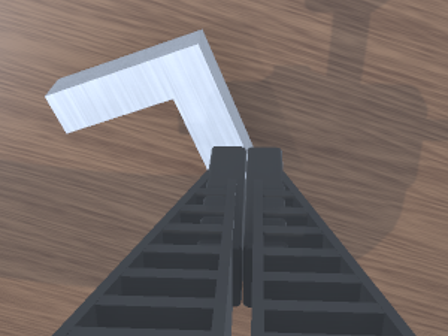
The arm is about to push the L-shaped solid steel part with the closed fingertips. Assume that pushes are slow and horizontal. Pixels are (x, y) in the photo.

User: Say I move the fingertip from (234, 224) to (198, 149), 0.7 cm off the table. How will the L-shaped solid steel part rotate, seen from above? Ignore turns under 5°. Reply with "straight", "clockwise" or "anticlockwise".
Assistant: straight
